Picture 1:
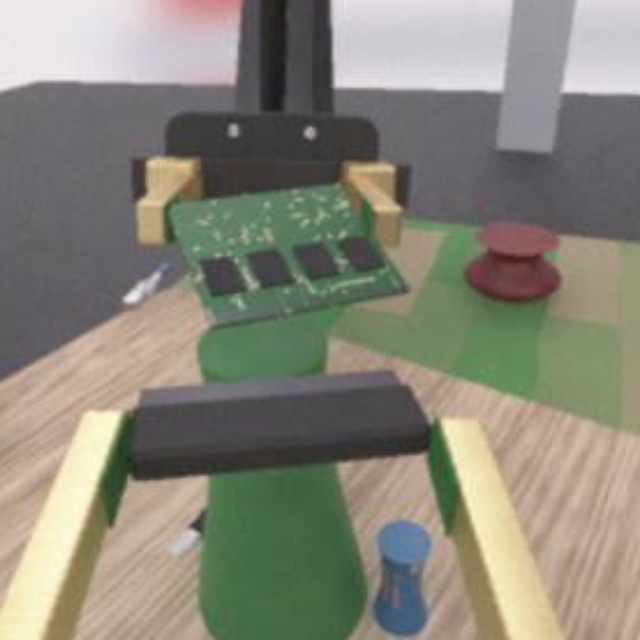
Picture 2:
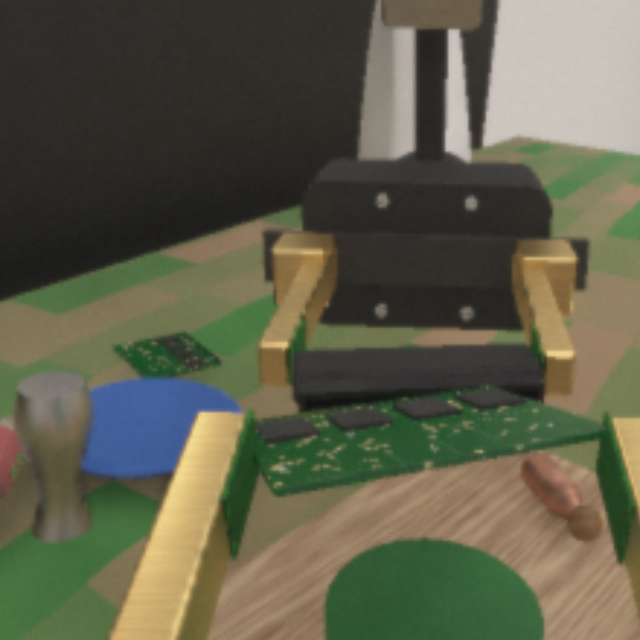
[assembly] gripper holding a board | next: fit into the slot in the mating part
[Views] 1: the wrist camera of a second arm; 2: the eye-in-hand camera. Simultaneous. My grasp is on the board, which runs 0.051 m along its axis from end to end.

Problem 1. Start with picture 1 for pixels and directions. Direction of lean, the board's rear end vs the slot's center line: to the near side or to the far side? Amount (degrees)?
20° to the near side

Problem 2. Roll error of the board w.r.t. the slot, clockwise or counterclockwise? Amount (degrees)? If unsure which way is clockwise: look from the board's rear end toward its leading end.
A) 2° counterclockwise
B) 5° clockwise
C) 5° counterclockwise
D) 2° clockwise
A

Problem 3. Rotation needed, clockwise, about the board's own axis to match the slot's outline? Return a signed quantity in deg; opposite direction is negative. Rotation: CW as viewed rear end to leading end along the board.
2

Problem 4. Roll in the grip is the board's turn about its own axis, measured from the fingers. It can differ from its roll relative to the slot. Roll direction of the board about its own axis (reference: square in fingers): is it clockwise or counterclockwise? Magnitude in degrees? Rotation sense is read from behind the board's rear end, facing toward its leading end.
5° counterclockwise

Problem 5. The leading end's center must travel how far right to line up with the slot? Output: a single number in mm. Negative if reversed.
-17.2

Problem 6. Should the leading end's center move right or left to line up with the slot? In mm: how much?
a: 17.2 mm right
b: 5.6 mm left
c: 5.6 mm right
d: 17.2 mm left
d

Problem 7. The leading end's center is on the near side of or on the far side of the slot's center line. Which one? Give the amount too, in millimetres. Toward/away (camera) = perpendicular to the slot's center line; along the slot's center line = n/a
4.7 mm to the near side

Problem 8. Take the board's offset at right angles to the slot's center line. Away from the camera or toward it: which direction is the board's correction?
Away from the camera.

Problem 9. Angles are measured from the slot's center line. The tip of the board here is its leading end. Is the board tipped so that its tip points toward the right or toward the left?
Its tip points toward the right.
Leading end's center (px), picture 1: [316, 309]
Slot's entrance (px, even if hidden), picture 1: [270, 388]
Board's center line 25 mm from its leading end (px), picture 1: [283, 248]
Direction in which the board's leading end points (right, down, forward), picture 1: [0.34, 0.70, -0.63]
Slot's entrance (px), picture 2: [424, 398]
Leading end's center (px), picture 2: [368, 406]
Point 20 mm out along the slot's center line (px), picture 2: [436, 439]
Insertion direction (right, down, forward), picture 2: [-0.14, -0.33, 0.93]
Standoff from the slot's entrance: 20.6 mm
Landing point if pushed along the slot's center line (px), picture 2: [362, 366]
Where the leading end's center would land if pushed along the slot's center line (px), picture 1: [333, 352]
